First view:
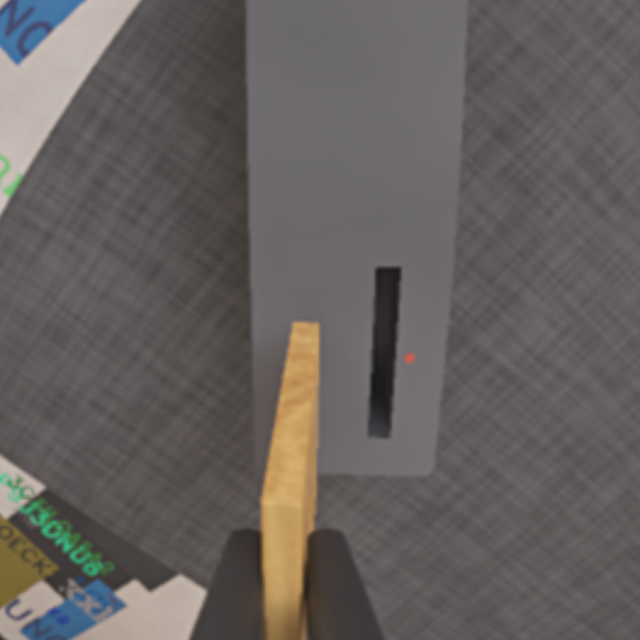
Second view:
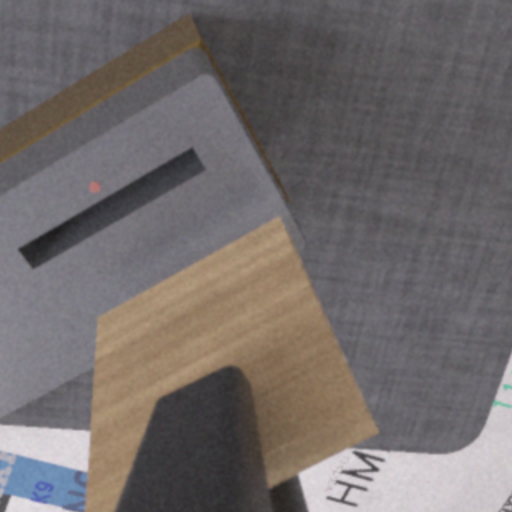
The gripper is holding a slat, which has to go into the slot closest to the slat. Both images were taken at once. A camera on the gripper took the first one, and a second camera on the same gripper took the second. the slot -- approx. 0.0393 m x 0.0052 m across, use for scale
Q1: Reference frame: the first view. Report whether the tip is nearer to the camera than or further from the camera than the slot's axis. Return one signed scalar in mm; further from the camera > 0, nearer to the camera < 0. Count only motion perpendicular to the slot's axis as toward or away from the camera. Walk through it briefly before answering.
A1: The first view: tip at [305, 413], slot at [383, 356]
The second view: tip at [193, 277], slot at [110, 209]
Let g be the gap along the axis, d the offset away from the first view's camera, and s the offset to the right in the first view
s ≈ -16.0 mm
In the first view it looks 9.6 mm out along the axis: 0.39 g + 0.91 d + 0.12 s = 9.6
In the second view it looks 11.4 mm out along the axis: 0.35 g - 0.57 d - 0.75 s = 11.4
Solving: g = 11.1 mm, d = 7.9 mm
So: 7.9
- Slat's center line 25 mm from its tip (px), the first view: [298, 479]
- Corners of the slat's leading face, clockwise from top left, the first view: [293, 322], [319, 322], [316, 494], [293, 493]
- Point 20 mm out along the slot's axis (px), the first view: [388, 398]
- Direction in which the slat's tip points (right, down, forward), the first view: [0.07, -0.52, 0.85]
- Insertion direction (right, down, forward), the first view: [0.07, -0.52, 0.85]
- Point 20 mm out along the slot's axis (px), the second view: [108, 251]
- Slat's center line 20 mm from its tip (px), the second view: [201, 329]
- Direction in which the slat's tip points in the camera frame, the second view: [-0.10, -0.47, 0.88]
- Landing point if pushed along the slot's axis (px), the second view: [189, 253]
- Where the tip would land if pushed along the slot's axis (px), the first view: [308, 389]
